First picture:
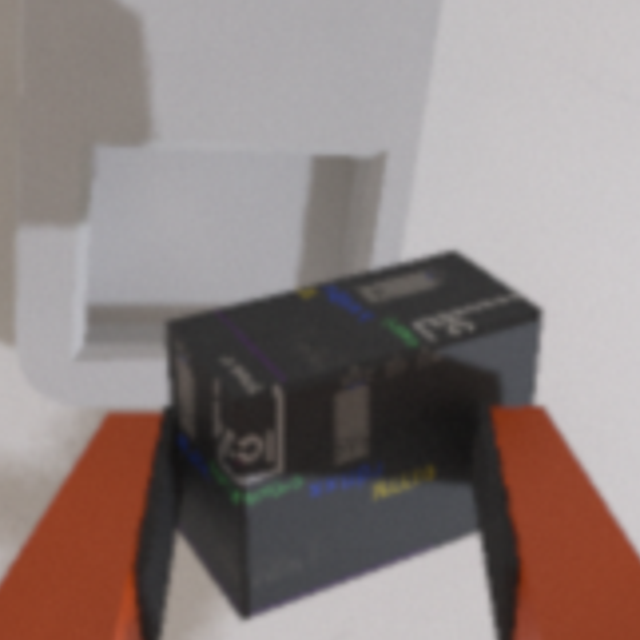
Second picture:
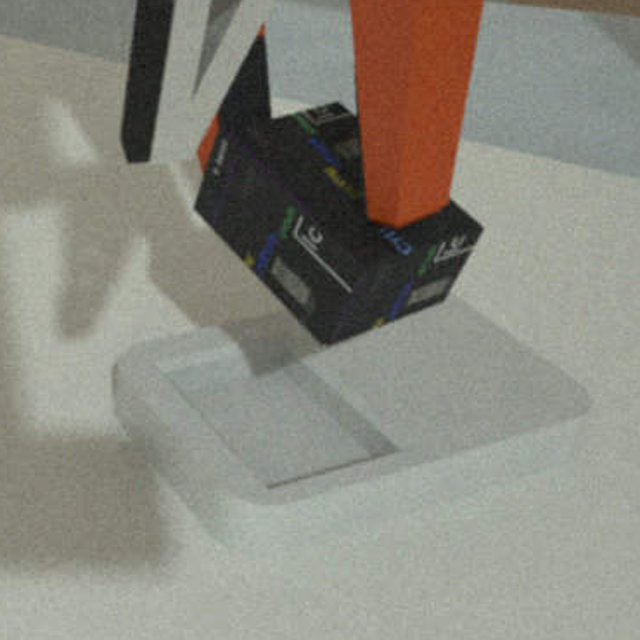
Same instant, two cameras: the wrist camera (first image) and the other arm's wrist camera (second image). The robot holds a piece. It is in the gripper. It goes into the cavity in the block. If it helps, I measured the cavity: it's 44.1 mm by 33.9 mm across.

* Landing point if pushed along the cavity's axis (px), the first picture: (256, 263)
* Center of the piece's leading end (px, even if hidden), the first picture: (315, 386)
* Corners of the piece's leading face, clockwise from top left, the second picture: (197, 213), (306, 180), (436, 303), (323, 347)
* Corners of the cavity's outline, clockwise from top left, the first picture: (94, 149), (374, 160), (347, 347), (84, 350)
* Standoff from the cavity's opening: 40.2 mm
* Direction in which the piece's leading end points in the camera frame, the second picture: [-0.14, 0.71, 0.69]
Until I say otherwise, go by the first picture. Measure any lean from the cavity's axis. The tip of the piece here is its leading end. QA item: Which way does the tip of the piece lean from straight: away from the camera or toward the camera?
The tip leans 7° toward the camera.
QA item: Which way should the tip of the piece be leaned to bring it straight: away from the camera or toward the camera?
The tip should be leaned 7° away from the camera.
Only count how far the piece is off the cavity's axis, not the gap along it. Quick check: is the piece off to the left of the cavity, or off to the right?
It's off to the right.
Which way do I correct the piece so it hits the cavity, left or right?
left
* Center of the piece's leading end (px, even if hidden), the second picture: (314, 257)
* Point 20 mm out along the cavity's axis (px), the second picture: (291, 328)
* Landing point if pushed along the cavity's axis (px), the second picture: (285, 416)
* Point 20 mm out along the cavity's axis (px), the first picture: (253, 310)
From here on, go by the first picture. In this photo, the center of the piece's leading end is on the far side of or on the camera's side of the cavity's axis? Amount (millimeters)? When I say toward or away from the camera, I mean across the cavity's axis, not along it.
Far side, 3.4 mm
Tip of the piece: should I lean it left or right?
Right.
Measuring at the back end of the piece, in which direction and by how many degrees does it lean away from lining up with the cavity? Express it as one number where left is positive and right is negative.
-13°
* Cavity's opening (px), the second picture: (278, 402)
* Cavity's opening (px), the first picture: (229, 255)
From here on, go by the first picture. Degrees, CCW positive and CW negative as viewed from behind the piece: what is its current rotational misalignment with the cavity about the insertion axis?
8°
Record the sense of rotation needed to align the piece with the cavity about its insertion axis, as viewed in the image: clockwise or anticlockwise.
clockwise
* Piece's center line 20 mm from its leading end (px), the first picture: (393, 462)
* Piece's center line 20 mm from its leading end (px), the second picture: (347, 181)
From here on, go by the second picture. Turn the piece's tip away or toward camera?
toward
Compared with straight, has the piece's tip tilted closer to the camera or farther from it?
Farther from the camera.
